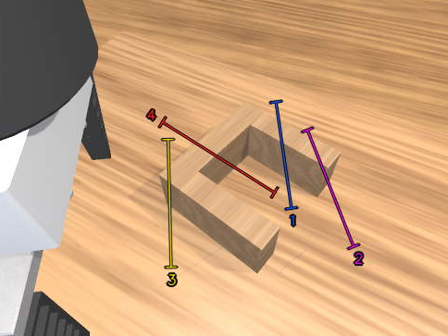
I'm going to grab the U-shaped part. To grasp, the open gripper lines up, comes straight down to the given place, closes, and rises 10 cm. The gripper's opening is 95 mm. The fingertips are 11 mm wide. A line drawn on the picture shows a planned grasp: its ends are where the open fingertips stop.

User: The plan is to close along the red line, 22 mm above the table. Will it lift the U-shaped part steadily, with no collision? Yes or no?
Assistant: Yes
